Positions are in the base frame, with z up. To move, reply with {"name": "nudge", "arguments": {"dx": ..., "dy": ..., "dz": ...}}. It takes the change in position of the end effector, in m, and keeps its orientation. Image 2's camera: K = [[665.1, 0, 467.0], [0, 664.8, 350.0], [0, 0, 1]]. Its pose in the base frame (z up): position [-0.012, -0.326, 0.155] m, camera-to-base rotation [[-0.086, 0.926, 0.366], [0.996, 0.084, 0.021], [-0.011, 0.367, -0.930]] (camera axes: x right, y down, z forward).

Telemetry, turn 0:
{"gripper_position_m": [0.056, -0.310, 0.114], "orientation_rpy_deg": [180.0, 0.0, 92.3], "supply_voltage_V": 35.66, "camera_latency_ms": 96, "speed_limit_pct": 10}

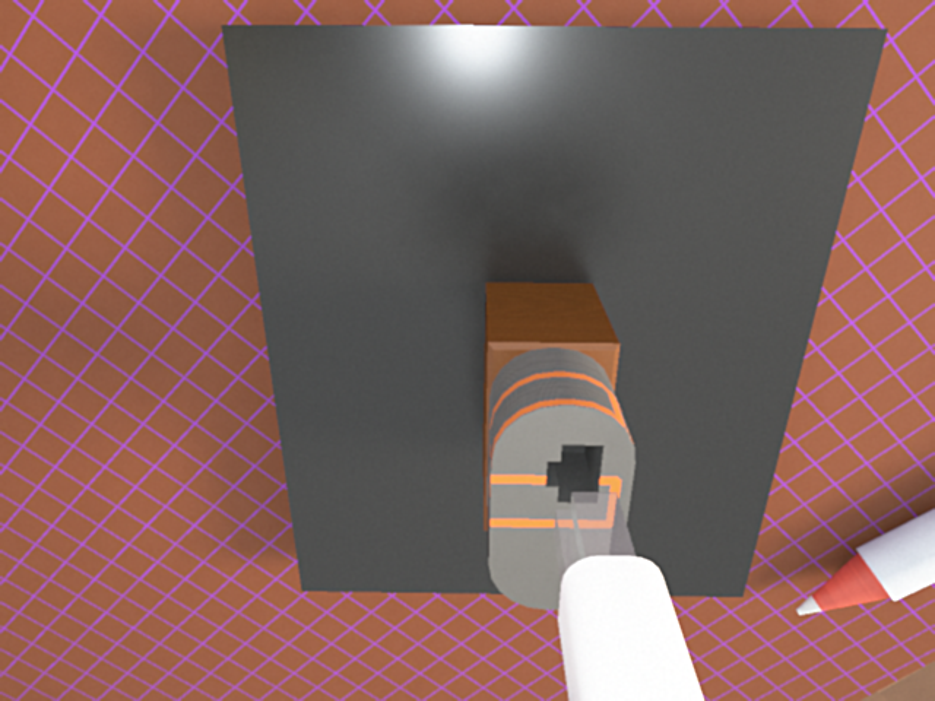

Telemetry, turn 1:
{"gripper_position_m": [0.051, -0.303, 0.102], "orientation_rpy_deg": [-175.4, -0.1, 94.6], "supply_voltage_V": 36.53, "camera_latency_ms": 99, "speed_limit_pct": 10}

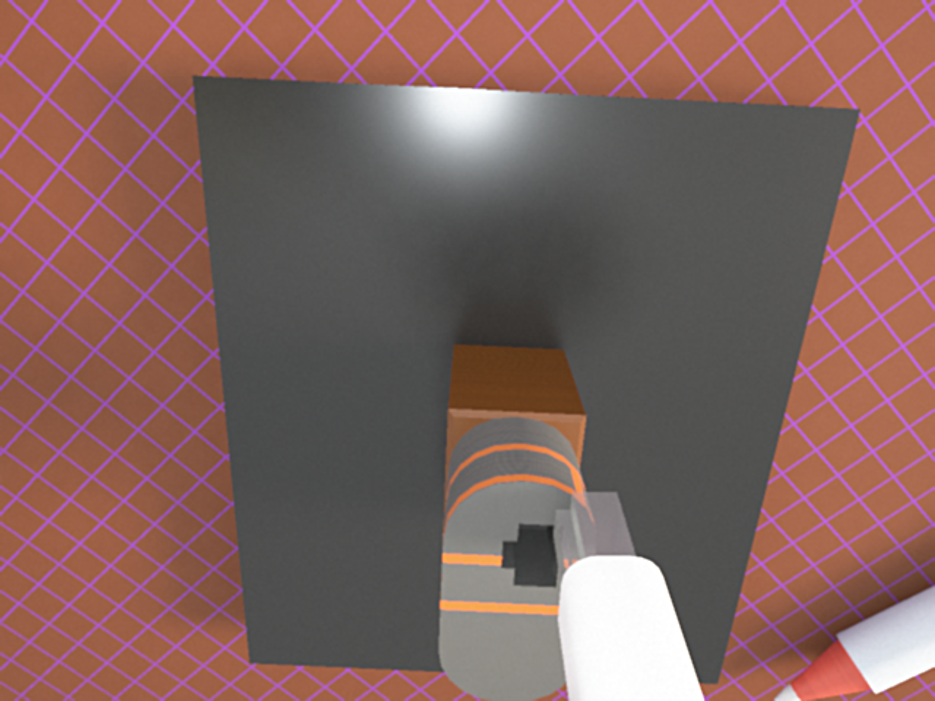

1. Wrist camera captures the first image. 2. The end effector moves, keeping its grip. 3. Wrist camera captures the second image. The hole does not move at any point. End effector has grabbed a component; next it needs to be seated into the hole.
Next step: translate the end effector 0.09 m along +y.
{"name": "nudge", "arguments": {"dx": 0.000, "dy": 0.090, "dz": 0.000}}
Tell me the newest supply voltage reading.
36.53 V
